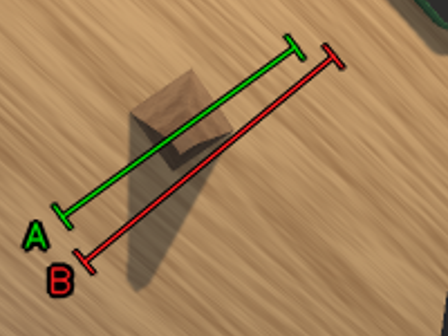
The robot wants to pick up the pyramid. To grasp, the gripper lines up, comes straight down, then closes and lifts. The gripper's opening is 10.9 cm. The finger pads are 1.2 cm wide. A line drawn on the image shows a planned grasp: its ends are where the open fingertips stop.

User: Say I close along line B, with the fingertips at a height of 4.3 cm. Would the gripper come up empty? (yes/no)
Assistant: yes
